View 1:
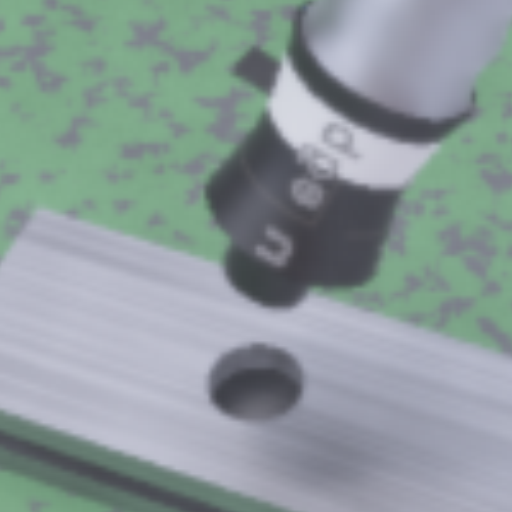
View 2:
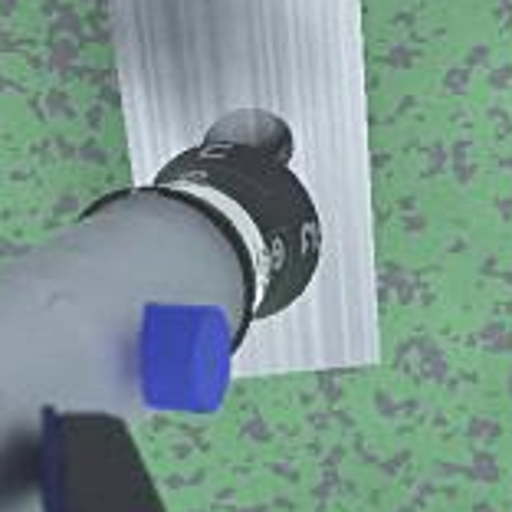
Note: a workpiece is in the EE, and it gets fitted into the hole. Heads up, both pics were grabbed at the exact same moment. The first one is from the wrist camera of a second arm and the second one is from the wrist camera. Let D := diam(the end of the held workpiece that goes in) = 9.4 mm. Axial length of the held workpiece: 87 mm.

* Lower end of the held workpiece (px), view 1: [262, 279]
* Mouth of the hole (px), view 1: [255, 382]
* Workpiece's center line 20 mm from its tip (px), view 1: [348, 125]
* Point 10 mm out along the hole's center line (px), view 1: [251, 323]
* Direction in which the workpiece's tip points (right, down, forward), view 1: [-0.42, 0.74, 0.52]
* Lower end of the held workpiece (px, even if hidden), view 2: [252, 215]
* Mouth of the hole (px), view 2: [247, 148]
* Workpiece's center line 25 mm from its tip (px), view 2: [165, 278]
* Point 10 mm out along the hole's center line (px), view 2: [256, 192]
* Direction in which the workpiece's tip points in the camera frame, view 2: [0.52, -0.25, 0.82]
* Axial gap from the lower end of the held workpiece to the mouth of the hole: 16.3 mm
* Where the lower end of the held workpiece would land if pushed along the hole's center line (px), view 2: [238, 140]
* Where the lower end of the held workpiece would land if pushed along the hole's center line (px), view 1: [269, 378]

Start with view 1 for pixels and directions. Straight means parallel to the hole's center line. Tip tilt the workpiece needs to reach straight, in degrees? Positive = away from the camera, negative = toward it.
+12°

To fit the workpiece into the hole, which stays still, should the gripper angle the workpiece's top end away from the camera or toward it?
Angle the top end 12 degrees toward the camera.

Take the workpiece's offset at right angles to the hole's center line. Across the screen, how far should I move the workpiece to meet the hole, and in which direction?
1.5 mm to the left

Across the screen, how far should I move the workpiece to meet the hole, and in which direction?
1.5 mm to the left

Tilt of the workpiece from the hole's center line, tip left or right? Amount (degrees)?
28 degrees left

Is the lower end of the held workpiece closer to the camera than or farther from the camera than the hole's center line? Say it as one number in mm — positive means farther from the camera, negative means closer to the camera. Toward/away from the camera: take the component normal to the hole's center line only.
0.3

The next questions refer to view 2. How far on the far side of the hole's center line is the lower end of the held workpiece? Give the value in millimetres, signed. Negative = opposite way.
-1.2
